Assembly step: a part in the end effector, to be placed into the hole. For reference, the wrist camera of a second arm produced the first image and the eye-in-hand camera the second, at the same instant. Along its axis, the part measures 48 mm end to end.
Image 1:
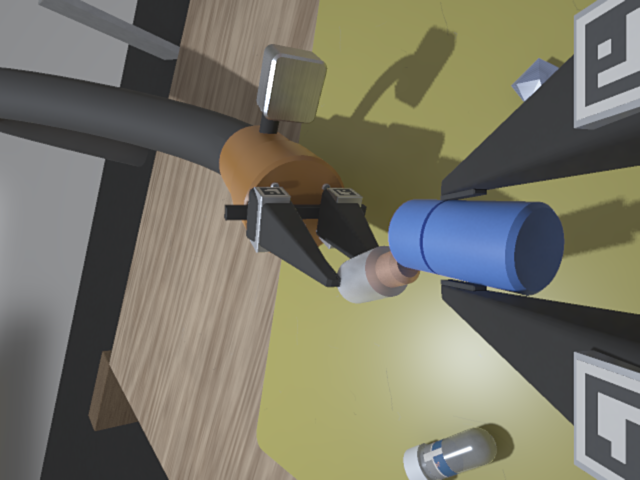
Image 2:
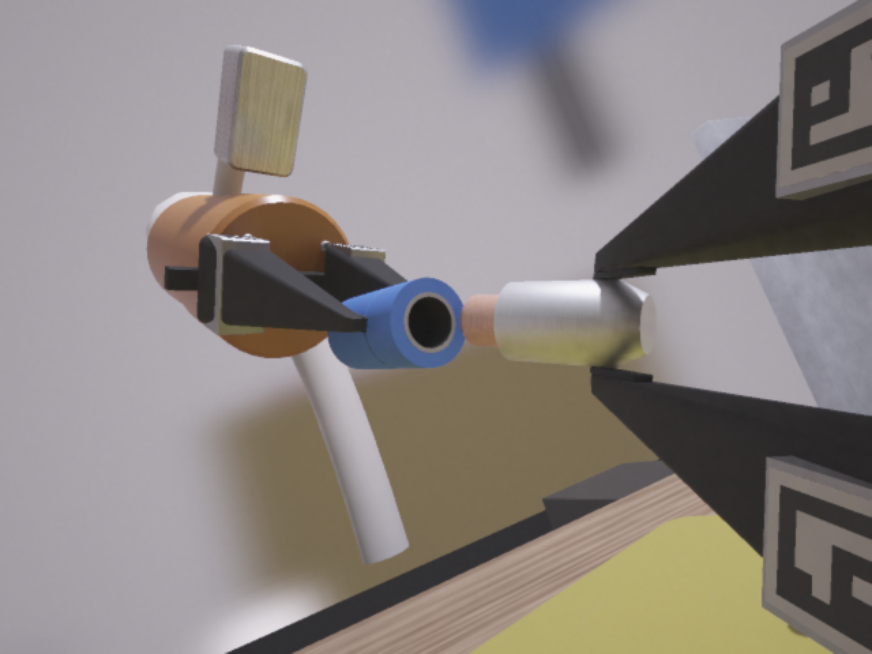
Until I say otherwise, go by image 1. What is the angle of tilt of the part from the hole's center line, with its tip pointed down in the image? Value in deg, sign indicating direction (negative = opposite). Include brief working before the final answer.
Tip at (408, 264)
30 mm back along its center line: (368, 277)
If it were straight, that would be at (360, 253)
The difference has a component of 22.1 px down in the image
At about 2.28 px/mm, that's 22.1 / 2.28 = 9.7 mm
Its rear end leans asin(9.7 / 30) = 19° that way, so its tip points up in the image
Final answer: -19

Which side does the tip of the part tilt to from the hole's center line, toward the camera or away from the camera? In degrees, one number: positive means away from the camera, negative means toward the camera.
-10

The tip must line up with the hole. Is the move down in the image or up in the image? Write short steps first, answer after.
Tip at (408, 264), hole at (415, 233)
Gap along the axis ≈ 2.3 mm
Pushed straight in, it lands at (412, 265)
Its miss has a component of 31.4 px down in the image
Scale that way ≈ 2.76 px/mm
Offset = 31.4 / 2.76 = 11.4 mm
Final answer: up
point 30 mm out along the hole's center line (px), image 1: (365, 227)
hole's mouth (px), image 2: (430, 322)
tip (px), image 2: (469, 320)
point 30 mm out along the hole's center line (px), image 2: (502, 311)
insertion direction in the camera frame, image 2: [-0.54, 0.08, 0.84]
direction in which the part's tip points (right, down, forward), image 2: [-0.80, -0.03, 0.60]
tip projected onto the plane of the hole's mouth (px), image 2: (464, 320)
